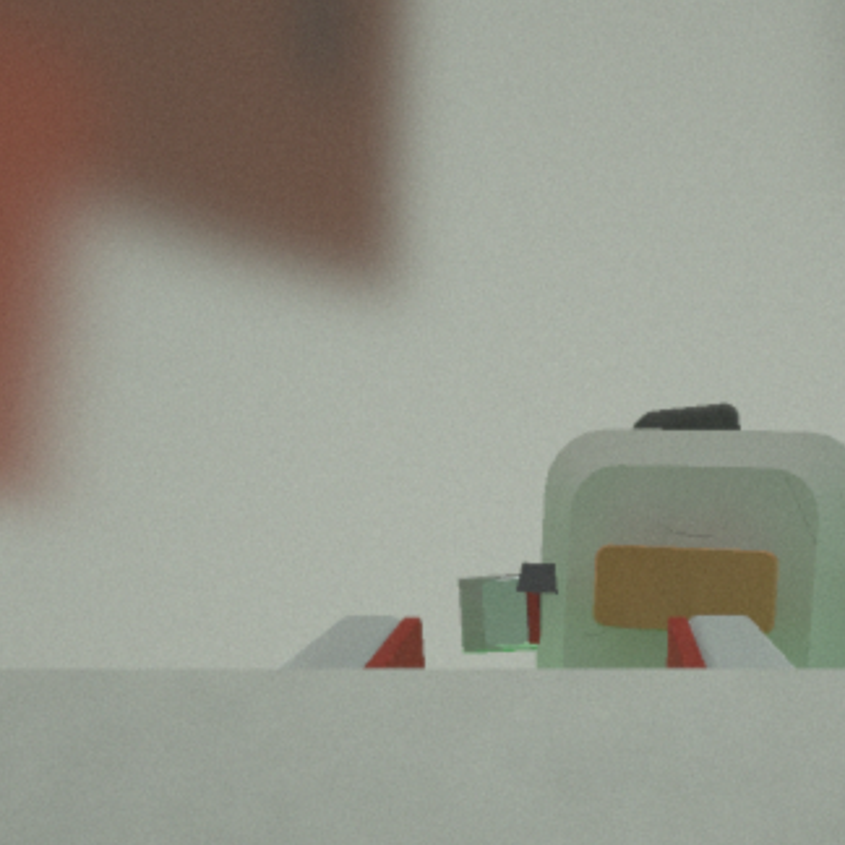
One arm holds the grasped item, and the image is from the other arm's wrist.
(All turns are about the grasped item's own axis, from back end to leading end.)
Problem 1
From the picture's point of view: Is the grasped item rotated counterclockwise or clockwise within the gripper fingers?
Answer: clockwise
